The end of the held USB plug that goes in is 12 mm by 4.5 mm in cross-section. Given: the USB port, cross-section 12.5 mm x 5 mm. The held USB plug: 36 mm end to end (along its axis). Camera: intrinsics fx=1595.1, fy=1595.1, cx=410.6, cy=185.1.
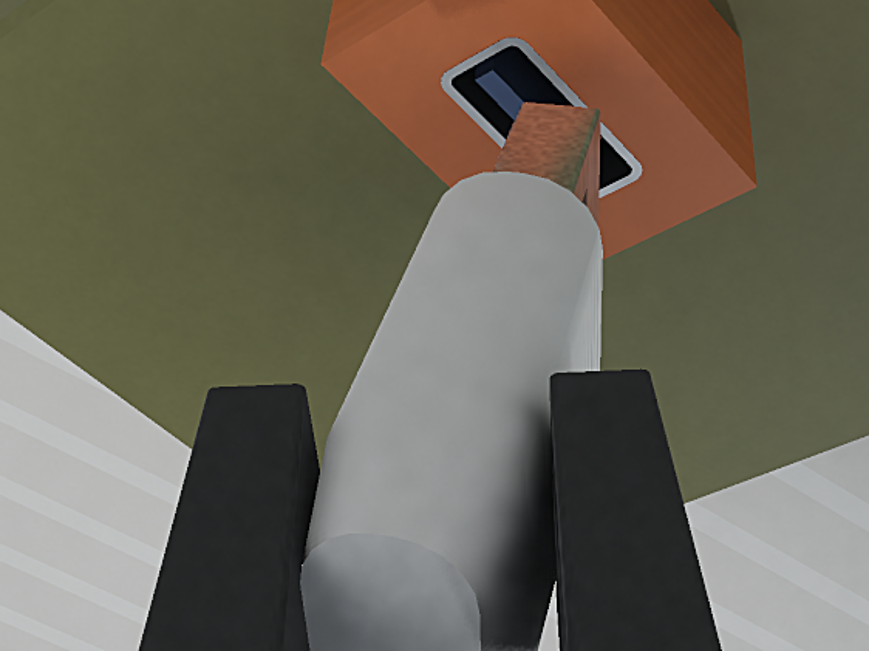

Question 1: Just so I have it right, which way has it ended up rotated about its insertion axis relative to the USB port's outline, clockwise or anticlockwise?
Clockwise
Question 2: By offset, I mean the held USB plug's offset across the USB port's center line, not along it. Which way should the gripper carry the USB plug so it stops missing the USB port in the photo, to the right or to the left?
It should carry it to the left.
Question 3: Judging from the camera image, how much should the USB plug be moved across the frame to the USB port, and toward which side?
1.1 mm toward the left
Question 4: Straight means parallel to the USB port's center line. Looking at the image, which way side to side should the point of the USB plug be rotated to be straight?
Left
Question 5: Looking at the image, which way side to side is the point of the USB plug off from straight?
Right
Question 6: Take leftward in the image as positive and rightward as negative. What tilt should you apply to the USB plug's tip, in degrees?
10°
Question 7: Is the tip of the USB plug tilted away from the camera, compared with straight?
Yes
